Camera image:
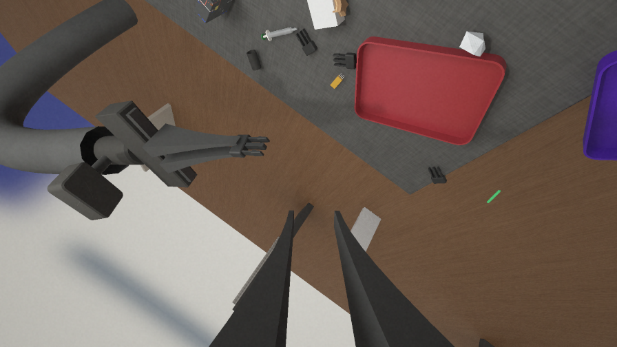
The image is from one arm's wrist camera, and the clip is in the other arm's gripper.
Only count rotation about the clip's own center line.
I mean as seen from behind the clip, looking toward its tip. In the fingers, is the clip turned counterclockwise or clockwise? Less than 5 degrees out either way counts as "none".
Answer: clockwise

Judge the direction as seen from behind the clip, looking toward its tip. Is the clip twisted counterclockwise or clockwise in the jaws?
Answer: clockwise
